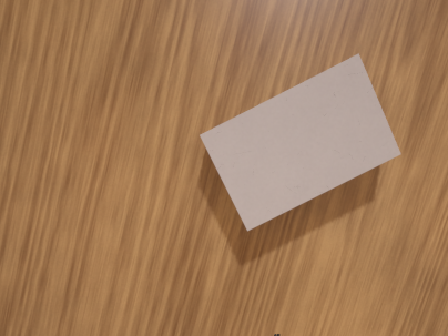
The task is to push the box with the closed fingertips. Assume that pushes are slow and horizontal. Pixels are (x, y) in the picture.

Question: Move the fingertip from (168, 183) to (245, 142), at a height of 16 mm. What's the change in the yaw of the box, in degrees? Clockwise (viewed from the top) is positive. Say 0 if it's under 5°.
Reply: 12
